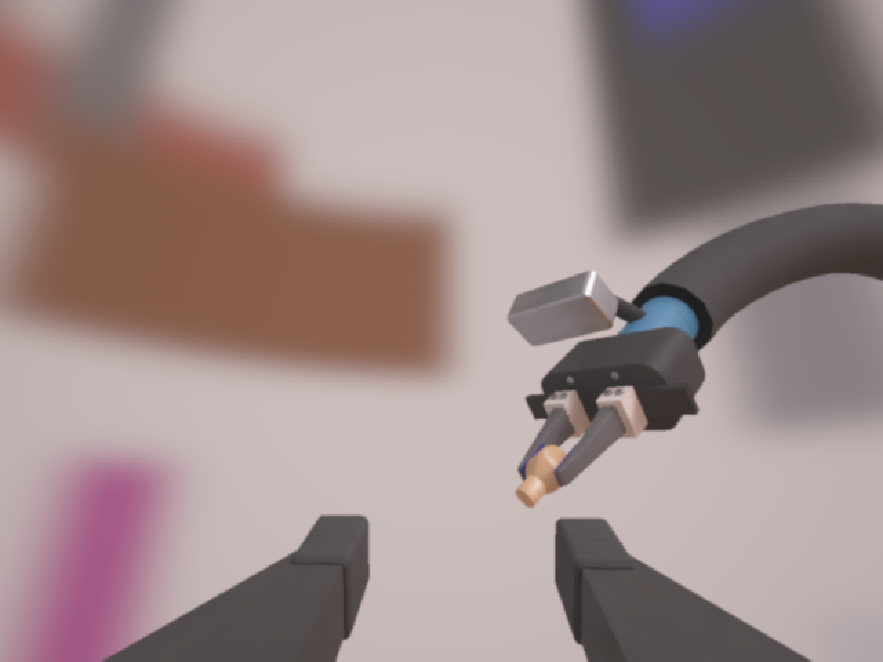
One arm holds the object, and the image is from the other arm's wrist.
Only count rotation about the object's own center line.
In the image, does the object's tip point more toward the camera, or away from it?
toward

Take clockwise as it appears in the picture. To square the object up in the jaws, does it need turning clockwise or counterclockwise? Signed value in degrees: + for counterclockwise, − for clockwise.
-30

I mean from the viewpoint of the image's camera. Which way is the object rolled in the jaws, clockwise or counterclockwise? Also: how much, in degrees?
counterclockwise, 30°
